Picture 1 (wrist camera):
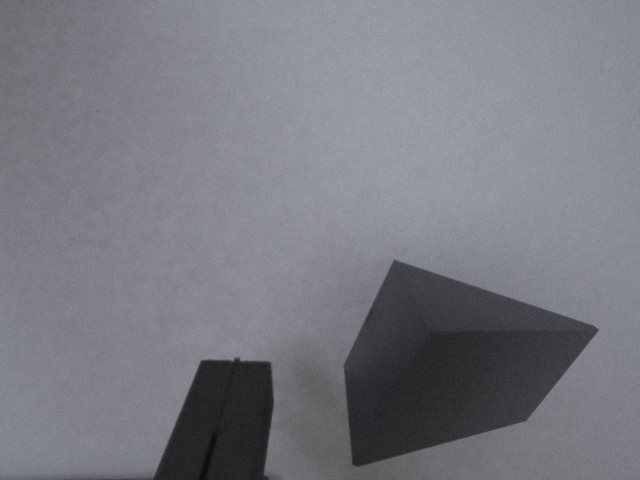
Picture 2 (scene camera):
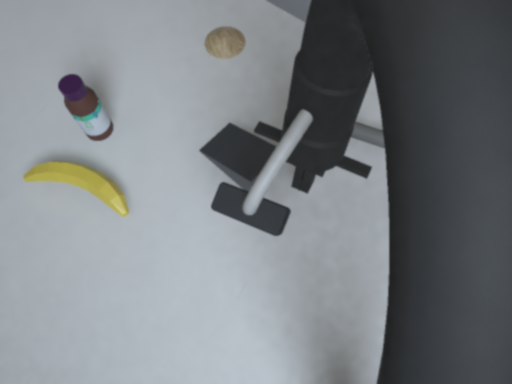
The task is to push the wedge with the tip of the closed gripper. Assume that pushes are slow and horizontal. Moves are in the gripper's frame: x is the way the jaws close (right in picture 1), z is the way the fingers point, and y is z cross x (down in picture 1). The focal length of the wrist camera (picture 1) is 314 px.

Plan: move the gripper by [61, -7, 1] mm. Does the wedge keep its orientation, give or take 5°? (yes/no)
no

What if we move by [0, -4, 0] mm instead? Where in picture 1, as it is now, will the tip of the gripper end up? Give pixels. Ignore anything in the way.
[239, 369]

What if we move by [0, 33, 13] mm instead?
[255, 402]
